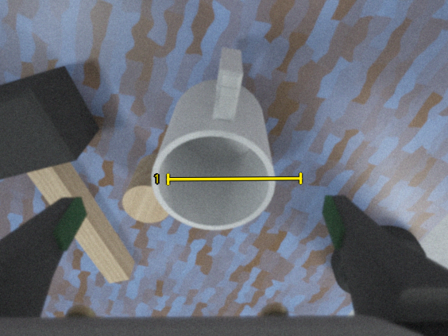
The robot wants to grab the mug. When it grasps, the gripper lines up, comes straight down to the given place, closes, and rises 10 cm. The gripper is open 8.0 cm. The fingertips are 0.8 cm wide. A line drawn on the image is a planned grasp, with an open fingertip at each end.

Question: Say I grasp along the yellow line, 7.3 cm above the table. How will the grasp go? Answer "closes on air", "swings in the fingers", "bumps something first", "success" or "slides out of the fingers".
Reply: bumps something first
